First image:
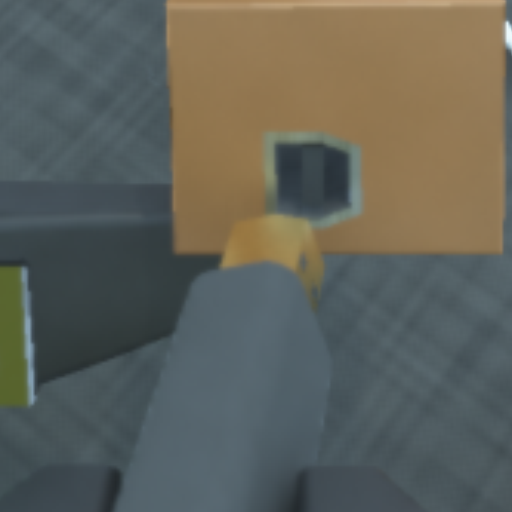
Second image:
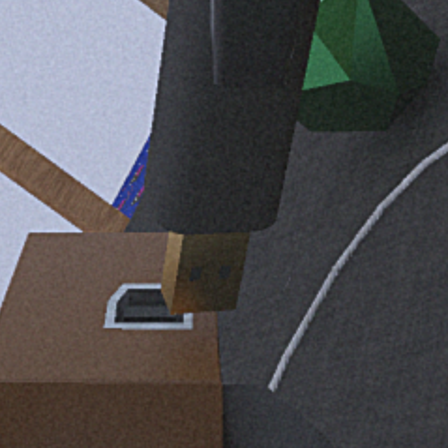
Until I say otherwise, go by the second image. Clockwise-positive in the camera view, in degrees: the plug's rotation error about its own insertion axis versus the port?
-17°
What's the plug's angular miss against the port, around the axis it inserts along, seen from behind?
17 degrees counterclockwise
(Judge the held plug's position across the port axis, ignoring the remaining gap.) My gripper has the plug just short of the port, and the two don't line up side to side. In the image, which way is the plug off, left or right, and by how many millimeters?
Right, 5.4 mm
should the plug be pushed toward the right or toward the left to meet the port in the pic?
toward the left
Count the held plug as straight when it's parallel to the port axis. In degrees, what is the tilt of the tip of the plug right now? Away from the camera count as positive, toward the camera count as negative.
+8°
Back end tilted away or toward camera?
toward
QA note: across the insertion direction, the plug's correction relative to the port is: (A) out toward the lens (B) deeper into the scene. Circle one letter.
B
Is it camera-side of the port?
Yes.
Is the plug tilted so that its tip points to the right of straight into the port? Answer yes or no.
no
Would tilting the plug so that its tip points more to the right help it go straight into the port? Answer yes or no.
yes
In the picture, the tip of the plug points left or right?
left
